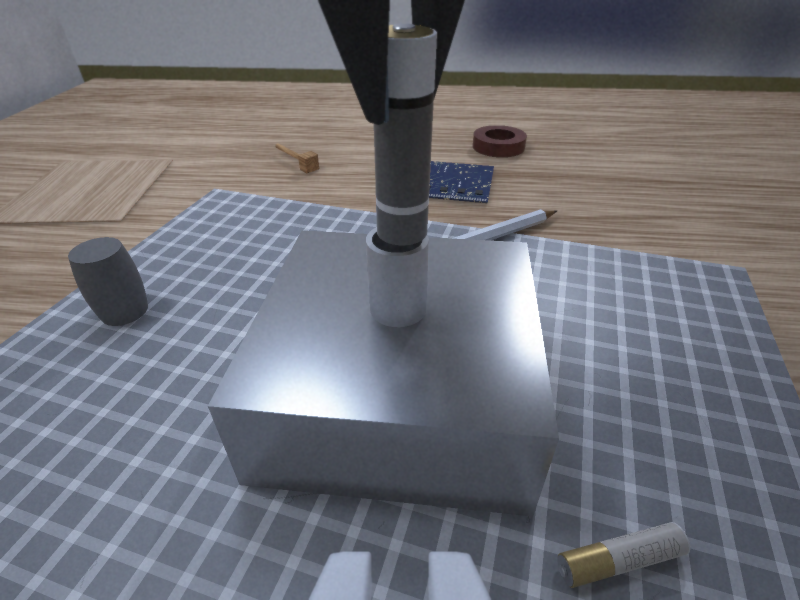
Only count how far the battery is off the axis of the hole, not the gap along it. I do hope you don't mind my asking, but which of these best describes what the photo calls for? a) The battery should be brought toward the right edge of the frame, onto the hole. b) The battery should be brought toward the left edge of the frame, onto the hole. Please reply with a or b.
b
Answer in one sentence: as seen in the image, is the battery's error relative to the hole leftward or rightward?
Its error is rightward.
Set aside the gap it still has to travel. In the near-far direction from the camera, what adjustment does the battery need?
Move it farther from the camera.
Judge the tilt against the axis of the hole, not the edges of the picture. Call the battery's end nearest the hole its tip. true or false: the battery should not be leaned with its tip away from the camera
true
